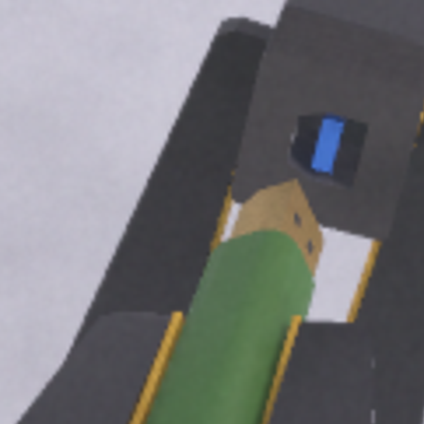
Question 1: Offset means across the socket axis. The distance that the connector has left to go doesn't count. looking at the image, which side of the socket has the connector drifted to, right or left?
left
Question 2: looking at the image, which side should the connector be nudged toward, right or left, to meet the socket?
right
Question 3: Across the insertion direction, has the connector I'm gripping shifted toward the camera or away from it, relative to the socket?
It has shifted away from the camera.
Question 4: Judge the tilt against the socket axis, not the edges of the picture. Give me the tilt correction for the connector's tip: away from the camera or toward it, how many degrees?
Away from the camera, 2°
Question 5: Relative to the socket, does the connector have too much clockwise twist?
No.
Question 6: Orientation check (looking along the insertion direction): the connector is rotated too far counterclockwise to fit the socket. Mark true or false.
True
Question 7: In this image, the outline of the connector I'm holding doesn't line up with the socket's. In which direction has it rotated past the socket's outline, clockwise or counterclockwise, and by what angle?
Counterclockwise, 36°.
